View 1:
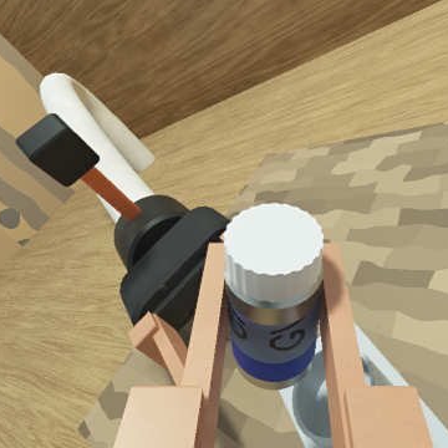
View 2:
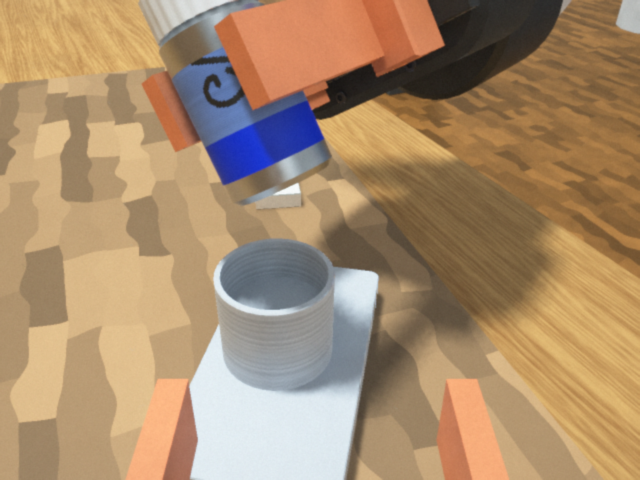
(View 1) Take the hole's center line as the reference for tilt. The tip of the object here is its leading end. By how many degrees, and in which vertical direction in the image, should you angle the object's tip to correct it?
24° up
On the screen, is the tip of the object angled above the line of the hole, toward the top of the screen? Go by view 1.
No
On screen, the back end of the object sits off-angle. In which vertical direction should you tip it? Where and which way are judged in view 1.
Down
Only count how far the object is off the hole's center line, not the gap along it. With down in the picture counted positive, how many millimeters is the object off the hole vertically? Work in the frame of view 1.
4.3 mm
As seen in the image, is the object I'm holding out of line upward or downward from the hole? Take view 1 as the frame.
downward
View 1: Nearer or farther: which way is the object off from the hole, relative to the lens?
Farther
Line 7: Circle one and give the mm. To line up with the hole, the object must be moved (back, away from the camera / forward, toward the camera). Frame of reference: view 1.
Forward, toward the camera, 3.5 mm
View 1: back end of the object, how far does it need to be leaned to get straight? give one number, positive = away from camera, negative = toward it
+25°
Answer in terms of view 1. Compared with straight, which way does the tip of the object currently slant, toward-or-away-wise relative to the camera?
Away from the camera
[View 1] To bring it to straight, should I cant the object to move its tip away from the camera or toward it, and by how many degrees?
Tip toward the camera, 25°
